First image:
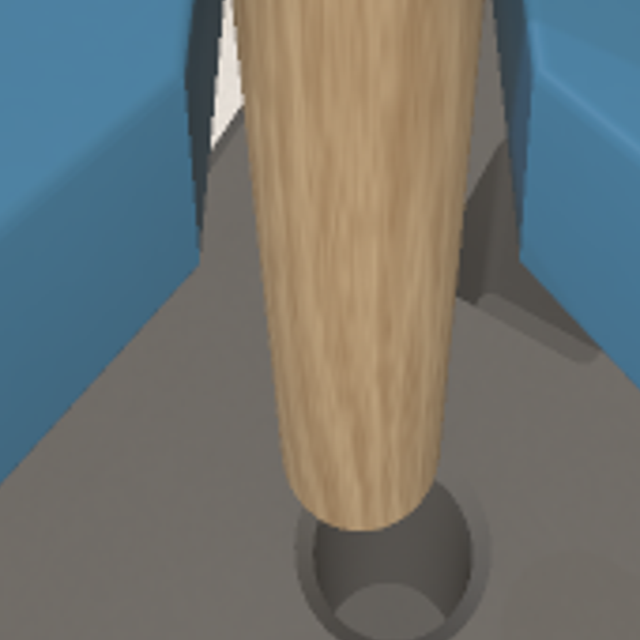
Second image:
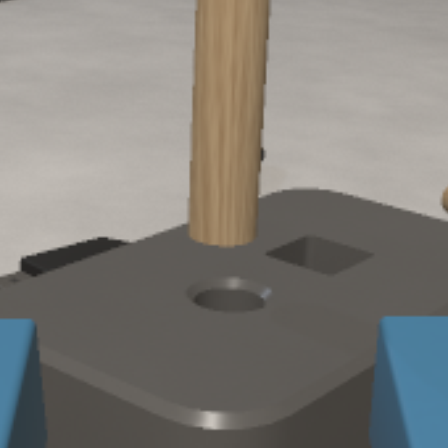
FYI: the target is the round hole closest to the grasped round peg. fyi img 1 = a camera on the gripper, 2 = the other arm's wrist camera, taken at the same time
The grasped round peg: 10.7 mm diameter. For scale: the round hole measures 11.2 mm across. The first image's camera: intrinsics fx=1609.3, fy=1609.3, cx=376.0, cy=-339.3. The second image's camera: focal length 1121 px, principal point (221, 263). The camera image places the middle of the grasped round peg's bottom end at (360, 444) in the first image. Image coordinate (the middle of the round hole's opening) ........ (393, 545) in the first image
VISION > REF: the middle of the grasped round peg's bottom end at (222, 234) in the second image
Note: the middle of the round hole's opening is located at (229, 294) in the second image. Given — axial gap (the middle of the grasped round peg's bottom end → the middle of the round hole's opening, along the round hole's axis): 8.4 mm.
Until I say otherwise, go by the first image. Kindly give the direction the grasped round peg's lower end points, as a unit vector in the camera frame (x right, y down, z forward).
[-0.01, 0.69, 0.72]

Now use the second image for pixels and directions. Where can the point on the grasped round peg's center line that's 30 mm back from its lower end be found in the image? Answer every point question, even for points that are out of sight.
(231, 41)

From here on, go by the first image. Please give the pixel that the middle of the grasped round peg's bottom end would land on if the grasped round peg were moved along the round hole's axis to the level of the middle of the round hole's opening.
(361, 484)

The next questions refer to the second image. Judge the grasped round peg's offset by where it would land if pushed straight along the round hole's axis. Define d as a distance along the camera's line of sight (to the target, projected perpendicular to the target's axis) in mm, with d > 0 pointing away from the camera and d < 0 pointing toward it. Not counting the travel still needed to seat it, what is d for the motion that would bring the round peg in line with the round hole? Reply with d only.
-4.3

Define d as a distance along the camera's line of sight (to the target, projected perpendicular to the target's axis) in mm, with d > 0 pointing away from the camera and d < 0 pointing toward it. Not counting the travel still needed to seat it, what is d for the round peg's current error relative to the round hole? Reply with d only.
4.3

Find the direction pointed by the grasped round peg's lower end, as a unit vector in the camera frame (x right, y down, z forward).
[-0.04, 0.93, 0.36]

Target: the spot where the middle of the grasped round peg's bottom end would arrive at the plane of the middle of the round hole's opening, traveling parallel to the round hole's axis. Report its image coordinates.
(219, 283)

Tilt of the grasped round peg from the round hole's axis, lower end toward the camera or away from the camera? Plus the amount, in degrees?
0°
